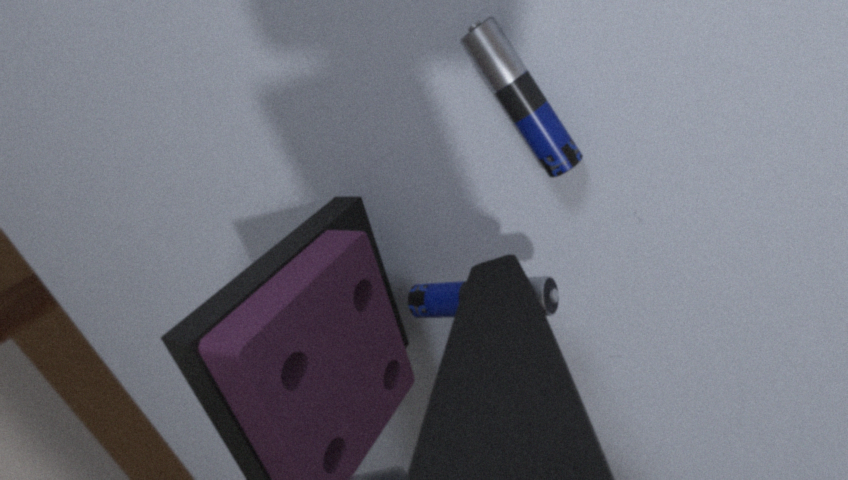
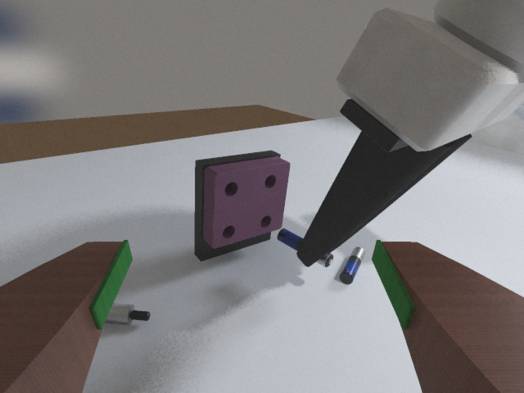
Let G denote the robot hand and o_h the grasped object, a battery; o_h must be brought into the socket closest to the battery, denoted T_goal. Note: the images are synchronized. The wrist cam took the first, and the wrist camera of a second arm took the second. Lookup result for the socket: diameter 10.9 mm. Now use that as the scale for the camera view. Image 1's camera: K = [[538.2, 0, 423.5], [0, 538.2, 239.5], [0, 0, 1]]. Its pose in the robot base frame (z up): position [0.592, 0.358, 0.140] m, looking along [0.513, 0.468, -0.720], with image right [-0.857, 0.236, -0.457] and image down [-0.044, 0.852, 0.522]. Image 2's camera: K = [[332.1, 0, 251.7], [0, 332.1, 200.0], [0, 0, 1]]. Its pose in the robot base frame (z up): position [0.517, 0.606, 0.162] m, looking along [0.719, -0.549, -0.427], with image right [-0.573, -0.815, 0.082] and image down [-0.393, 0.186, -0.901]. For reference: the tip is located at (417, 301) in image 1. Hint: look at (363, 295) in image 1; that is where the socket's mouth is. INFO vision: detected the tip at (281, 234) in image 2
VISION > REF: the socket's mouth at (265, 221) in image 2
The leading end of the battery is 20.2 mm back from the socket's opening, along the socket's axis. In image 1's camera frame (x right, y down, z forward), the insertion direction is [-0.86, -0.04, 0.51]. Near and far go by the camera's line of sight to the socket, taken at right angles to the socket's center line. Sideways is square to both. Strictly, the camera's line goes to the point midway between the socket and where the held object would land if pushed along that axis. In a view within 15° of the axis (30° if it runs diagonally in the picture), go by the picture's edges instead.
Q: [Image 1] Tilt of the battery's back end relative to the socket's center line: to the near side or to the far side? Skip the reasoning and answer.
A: near side
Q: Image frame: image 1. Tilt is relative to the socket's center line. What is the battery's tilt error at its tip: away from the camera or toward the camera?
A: The tip is off by 6° away from the camera.
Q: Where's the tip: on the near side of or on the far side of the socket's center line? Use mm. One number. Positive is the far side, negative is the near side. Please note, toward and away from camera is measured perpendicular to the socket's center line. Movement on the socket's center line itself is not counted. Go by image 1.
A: +0.8
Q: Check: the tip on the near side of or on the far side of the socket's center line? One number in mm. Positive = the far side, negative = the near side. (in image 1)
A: +0.8
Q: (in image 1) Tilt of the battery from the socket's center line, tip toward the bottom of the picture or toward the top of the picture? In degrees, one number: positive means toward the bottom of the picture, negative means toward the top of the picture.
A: +7
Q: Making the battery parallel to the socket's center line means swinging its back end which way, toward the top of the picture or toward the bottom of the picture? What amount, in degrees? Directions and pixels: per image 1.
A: 7 degrees down
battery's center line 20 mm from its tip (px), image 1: (472, 298)
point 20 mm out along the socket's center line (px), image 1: (415, 302)
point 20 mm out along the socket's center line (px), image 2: (281, 233)
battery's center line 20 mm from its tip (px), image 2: (301, 245)
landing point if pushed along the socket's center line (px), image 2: (265, 222)
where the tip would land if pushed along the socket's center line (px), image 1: (365, 294)
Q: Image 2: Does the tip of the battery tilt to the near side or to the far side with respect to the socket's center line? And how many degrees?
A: 7 degrees to the near side
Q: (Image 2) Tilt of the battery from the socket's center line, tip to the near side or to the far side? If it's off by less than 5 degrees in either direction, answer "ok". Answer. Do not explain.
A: near side
